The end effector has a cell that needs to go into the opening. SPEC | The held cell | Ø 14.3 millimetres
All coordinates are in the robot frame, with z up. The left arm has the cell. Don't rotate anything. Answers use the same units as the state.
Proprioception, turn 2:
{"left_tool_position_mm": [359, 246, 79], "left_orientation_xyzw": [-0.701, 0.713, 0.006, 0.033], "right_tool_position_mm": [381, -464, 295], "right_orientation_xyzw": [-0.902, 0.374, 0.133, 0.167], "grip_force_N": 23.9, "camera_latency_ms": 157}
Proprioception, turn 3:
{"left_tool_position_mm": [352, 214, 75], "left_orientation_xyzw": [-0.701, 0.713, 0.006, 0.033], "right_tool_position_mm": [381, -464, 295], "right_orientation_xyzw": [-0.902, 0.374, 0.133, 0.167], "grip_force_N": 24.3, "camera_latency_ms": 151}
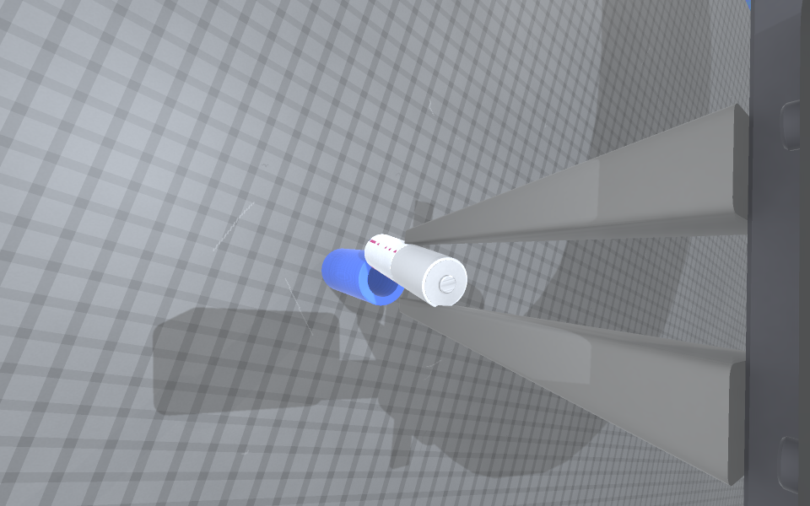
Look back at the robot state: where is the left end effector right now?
[352, 214, 75]
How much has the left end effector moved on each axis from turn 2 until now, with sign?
[-7, -32, -4]
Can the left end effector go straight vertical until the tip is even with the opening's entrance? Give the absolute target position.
[352, 214, 73]
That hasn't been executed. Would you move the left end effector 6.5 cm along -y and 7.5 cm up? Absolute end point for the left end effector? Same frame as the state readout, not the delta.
[352, 149, 150]
